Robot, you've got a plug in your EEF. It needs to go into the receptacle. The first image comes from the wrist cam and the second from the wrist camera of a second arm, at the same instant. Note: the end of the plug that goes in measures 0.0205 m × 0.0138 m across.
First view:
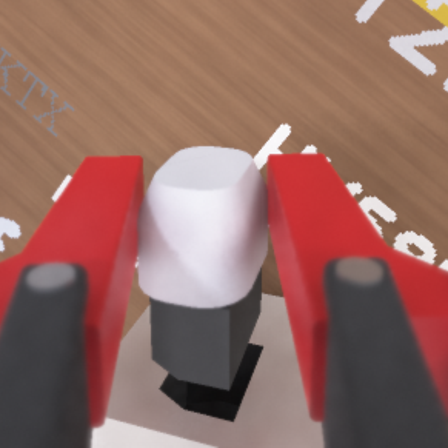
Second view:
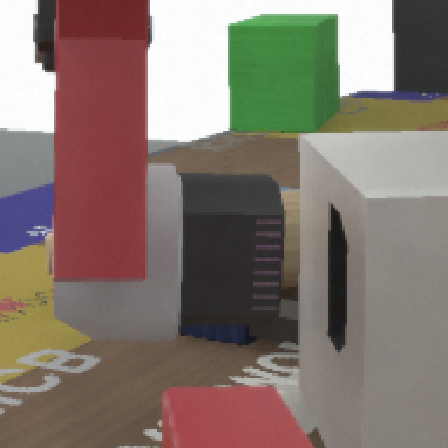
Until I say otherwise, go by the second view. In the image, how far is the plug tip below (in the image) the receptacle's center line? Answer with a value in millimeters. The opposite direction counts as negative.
-4
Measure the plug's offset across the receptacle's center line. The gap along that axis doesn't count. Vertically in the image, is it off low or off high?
High
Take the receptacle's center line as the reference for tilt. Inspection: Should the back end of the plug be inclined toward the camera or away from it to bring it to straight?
The back end should be inclined 2° away from the camera.
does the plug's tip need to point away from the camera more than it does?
no
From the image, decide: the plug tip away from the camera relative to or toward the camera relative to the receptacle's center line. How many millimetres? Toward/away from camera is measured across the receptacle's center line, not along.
1 mm toward
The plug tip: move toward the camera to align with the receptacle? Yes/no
No
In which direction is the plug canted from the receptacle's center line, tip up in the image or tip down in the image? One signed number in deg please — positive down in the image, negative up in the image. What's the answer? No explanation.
2
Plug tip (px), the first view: [206, 340]
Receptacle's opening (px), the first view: [211, 371]
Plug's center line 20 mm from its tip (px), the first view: [205, 232]
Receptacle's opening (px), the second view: [337, 281]
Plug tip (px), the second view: [274, 253]
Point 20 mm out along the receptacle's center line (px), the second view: [199, 287]
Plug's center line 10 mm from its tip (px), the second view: [205, 253]
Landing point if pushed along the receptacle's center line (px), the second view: [337, 251]
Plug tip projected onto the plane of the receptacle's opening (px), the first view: [205, 388]
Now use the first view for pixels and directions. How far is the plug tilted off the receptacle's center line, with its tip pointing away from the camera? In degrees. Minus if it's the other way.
2
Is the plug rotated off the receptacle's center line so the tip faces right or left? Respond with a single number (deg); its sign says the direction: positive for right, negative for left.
2
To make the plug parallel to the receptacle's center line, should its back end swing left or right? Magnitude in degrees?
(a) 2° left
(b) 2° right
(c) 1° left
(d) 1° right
b
